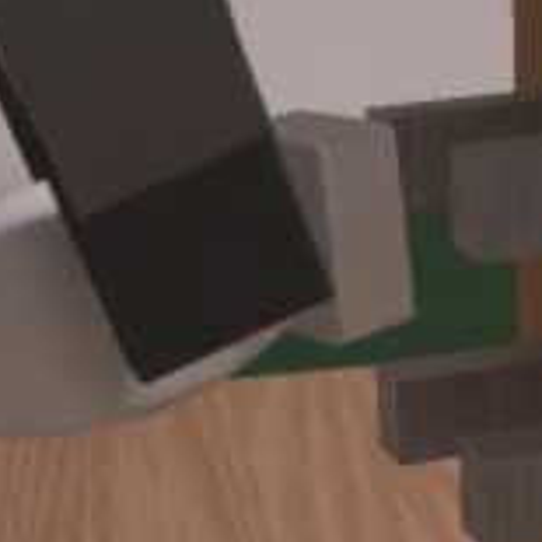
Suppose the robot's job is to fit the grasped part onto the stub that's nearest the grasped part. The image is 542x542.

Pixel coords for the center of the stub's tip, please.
(465, 203)
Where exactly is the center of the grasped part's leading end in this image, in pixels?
(353, 211)
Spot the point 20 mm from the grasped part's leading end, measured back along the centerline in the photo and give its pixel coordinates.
(206, 261)
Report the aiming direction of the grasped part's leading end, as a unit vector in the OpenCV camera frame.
[0.82, -0.28, 0.50]
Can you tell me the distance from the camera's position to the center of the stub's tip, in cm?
18.4 cm
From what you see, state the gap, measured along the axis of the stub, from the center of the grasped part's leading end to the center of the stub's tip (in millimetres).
14.2
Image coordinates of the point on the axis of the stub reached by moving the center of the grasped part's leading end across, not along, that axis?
(347, 218)
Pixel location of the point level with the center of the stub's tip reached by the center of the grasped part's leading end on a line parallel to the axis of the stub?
(472, 196)
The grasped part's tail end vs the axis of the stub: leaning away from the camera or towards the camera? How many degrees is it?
18.7° towards
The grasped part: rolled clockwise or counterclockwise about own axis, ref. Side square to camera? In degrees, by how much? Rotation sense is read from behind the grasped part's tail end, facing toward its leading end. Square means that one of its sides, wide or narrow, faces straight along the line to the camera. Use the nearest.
19.4° clockwise
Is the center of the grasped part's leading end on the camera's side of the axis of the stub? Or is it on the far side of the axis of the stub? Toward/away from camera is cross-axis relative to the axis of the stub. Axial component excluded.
camera's side
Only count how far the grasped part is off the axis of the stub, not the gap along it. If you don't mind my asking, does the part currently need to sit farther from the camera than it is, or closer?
farther
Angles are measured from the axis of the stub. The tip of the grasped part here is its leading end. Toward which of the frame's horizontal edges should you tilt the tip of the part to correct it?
Toward the bottom edge
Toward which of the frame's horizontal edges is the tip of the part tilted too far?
Toward the top edge
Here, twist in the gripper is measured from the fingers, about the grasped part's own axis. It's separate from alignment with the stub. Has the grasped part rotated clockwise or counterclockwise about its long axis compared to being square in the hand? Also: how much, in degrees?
0.8° clockwise
